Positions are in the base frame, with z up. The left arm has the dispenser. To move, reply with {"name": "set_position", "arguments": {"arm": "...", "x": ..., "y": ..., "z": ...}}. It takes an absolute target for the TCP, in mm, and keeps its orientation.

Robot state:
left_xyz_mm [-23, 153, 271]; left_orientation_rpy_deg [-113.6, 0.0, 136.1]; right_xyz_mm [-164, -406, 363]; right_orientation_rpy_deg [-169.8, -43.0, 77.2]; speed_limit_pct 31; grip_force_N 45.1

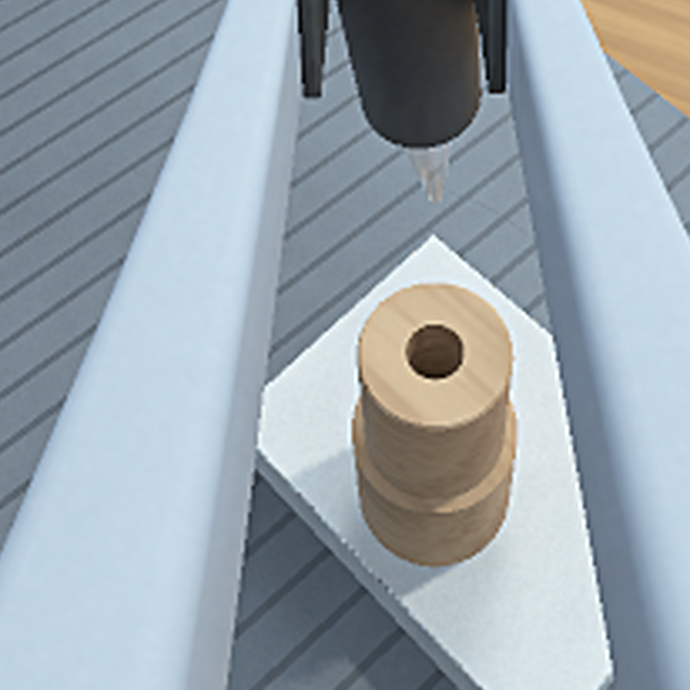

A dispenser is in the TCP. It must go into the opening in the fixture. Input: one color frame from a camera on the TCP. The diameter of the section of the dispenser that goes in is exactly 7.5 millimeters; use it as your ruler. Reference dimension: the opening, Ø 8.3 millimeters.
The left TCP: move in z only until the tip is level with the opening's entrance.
{"name": "set_position", "arguments": {"arm": "left", "x": -23, "y": 153, "z": 230}}
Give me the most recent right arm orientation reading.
[-169.8, -43.0, 77.2]
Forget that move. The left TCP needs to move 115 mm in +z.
{"name": "set_position", "arguments": {"arm": "left", "x": -23, "y": 153, "z": 386}}
